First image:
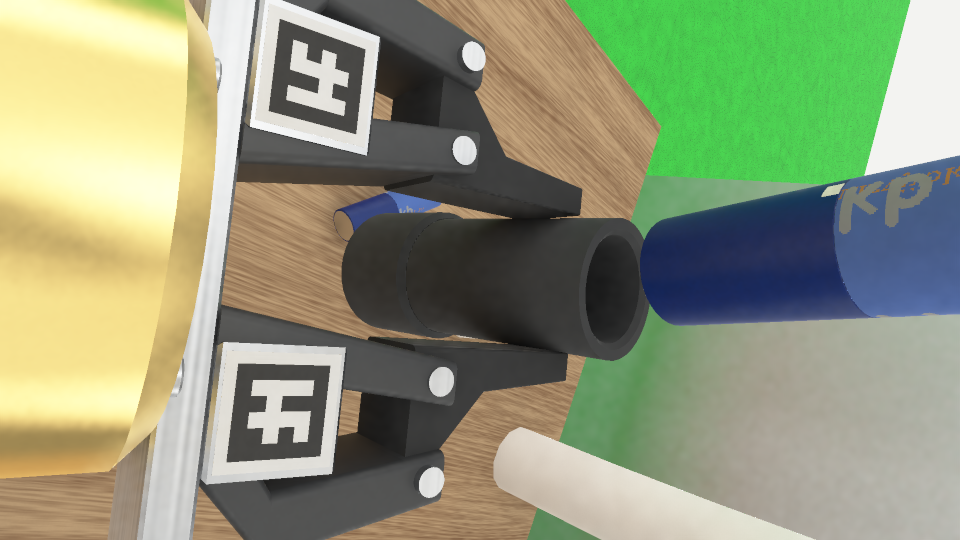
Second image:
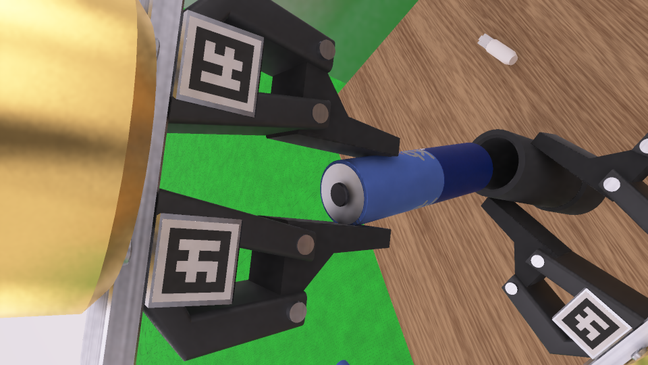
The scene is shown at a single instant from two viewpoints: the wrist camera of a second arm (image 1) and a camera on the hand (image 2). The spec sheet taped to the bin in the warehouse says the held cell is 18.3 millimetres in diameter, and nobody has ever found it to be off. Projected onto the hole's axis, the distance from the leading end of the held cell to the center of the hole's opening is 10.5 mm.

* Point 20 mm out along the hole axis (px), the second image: (458, 154)
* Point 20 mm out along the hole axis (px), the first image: (730, 298)
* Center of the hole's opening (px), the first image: (618, 289)
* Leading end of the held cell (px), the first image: (674, 271)
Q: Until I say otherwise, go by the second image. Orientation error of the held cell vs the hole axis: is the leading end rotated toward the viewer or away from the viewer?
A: Away
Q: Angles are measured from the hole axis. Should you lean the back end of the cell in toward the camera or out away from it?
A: away
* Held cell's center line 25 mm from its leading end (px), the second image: (429, 175)
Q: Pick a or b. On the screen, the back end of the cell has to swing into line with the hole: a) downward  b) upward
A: b
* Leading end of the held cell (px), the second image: (469, 167)
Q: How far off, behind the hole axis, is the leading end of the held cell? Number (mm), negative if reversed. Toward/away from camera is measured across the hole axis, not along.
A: 1
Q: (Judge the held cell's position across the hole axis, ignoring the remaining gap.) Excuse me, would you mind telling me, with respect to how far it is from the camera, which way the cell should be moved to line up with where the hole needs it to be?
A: Nearer the camera
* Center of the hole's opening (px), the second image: (492, 163)
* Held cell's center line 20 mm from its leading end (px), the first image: (789, 257)
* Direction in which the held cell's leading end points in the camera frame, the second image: [0.75, -0.13, 0.65]
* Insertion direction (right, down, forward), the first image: [-0.74, -0.05, 0.67]
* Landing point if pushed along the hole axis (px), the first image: (619, 268)
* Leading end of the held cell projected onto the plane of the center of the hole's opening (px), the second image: (486, 171)
